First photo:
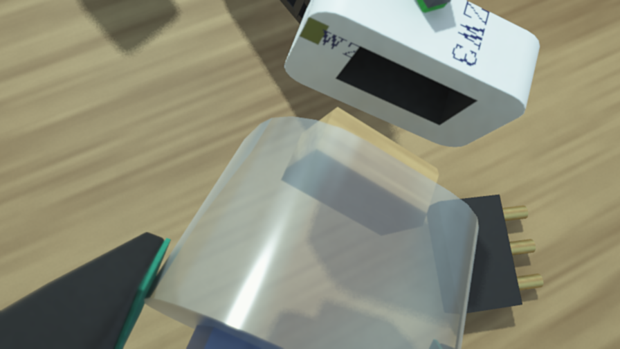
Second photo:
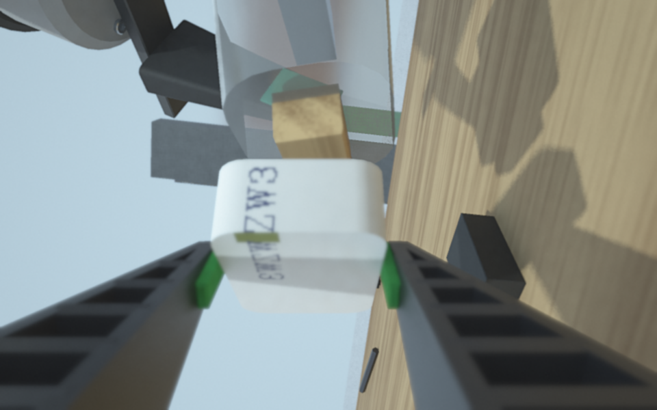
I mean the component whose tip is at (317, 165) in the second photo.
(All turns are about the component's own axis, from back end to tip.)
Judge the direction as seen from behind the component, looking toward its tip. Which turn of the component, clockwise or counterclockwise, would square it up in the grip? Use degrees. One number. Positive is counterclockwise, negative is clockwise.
8
